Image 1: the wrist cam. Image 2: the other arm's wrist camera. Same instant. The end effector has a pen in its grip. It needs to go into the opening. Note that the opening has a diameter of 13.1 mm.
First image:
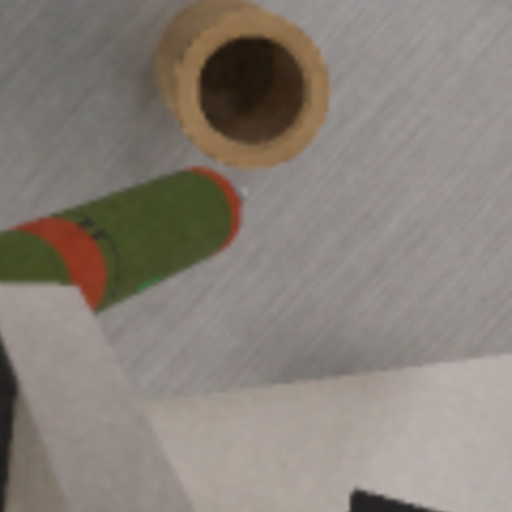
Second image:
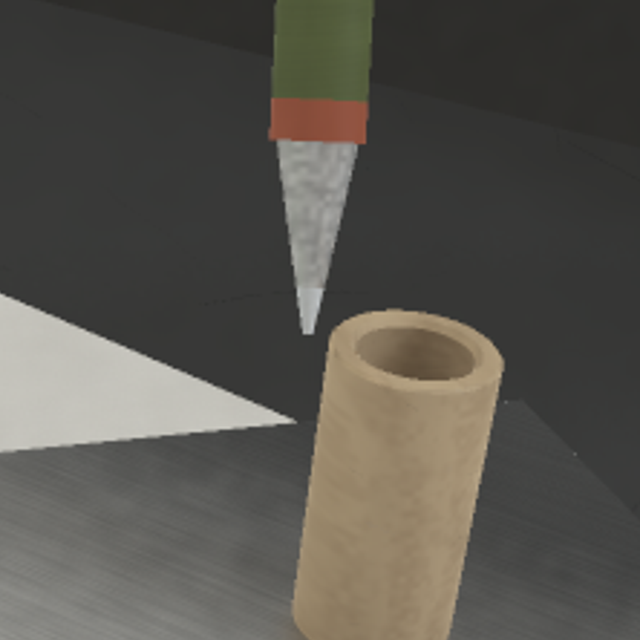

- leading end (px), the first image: (243, 193)
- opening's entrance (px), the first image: (252, 90)
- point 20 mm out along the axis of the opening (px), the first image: (271, 107)
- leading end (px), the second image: (307, 334)
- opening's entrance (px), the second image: (416, 348)
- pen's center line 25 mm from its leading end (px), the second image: (320, 95)
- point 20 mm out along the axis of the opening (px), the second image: (446, 175)
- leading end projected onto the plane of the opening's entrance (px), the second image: (306, 344)
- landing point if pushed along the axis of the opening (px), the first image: (242, 191)
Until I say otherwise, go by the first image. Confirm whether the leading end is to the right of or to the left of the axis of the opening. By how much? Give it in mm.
left, 0.7 mm
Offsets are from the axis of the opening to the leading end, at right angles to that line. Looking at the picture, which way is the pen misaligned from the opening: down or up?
Down
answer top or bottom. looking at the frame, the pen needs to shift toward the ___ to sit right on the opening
top
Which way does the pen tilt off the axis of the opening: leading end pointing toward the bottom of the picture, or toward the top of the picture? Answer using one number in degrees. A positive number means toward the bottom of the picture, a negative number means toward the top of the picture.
1
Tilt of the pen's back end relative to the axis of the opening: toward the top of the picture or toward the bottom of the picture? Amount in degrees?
up, 1 deg
